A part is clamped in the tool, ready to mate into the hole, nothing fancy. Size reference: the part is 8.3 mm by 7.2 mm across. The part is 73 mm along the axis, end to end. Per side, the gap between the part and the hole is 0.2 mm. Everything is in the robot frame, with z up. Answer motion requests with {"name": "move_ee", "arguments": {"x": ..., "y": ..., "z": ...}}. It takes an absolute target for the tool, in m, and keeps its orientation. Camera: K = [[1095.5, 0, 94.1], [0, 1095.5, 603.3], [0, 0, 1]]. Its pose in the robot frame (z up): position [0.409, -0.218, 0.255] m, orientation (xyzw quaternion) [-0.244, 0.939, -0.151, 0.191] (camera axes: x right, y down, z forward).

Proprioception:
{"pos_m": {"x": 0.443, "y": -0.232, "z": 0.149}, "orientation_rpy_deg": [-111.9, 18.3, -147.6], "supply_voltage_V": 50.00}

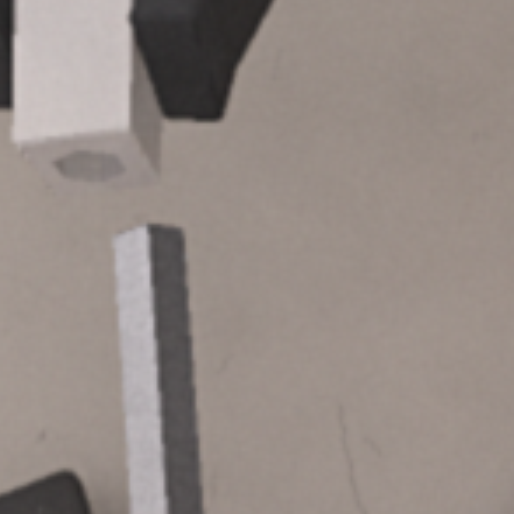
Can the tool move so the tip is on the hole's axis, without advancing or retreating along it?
{"name": "move_ee", "arguments": {"x": 0.452, "y": -0.230, "z": 0.142}}
